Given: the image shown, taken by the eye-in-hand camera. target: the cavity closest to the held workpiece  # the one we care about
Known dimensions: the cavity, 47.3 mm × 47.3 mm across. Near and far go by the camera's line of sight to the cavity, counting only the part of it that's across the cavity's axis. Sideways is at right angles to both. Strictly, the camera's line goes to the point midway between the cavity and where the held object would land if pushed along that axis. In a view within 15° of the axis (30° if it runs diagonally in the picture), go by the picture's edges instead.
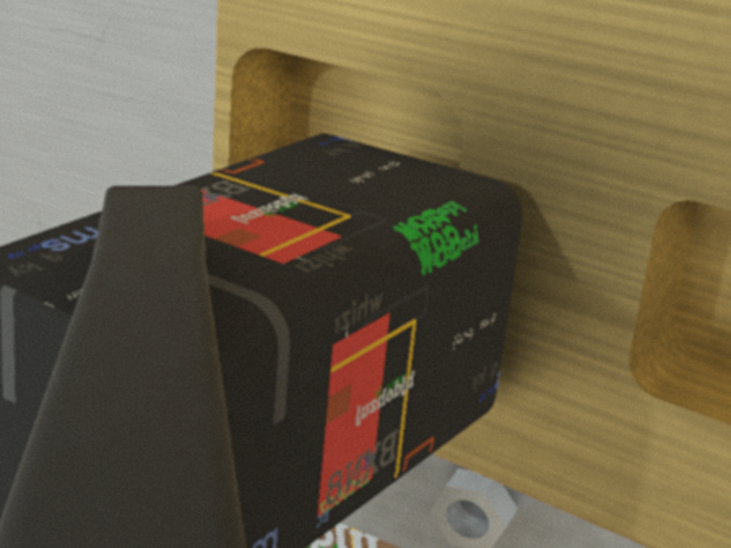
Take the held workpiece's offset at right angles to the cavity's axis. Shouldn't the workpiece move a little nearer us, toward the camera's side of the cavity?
No

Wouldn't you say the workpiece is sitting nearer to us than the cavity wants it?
Yes

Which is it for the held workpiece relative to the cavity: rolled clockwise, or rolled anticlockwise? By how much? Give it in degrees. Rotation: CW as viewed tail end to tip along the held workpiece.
Anticlockwise, 1°

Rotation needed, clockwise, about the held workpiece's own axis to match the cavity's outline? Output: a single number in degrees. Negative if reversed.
1

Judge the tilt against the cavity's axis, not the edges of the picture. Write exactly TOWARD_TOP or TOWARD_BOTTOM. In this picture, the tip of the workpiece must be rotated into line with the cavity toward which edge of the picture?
TOWARD_TOP

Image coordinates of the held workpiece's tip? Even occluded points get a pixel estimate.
[398, 272]

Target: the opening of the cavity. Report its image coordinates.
[333, 195]

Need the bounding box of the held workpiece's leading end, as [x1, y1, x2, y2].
[294, 130, 524, 419]

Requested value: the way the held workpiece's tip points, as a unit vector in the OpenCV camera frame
[0.66, -0.26, 0.70]

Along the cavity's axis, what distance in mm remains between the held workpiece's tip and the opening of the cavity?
3.7 mm

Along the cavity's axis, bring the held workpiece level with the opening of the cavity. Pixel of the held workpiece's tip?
[409, 265]

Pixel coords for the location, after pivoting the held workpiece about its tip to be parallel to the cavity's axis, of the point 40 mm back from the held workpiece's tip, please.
[258, 361]

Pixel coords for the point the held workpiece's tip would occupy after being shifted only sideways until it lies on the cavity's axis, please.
[321, 201]
